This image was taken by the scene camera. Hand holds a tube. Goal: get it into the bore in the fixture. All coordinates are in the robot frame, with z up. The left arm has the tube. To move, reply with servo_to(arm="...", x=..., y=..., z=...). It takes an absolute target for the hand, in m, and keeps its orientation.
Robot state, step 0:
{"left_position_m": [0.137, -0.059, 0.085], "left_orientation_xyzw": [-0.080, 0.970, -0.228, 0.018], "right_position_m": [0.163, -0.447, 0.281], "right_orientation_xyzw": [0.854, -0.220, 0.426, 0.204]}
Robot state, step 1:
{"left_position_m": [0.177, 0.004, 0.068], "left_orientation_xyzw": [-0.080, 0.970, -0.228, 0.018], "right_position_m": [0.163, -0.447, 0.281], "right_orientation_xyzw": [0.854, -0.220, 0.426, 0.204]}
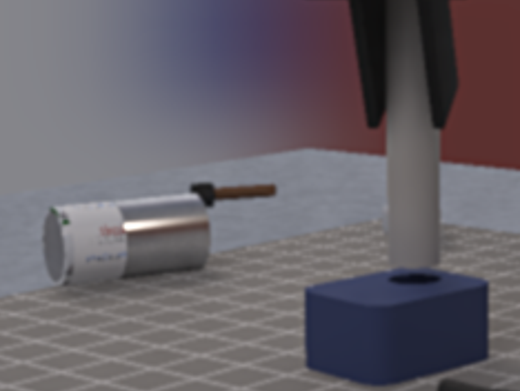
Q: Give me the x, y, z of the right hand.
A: [0.163, -0.447, 0.281]

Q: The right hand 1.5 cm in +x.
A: servo_to(arm="right", x=0.178, y=-0.447, z=0.281)

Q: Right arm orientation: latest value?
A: [0.854, -0.220, 0.426, 0.204]
